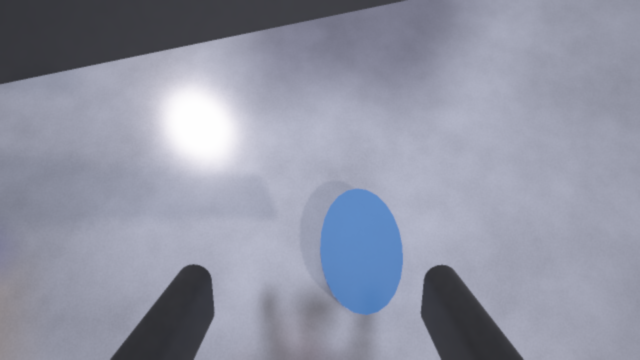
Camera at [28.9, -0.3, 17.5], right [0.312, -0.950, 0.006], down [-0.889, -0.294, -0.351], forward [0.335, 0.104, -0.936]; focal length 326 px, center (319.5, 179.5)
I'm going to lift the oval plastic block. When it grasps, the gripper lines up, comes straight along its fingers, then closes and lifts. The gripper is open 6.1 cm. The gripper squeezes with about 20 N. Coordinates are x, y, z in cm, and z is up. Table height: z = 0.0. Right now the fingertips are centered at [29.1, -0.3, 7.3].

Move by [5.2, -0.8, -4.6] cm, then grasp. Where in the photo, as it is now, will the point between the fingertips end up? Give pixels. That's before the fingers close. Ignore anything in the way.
[368, 192]

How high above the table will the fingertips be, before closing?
2.7 cm

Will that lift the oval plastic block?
No

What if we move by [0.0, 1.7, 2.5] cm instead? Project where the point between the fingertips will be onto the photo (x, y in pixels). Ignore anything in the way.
[245, 266]

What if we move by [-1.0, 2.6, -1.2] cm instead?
[235, 298]

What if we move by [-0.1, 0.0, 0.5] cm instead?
[316, 297]
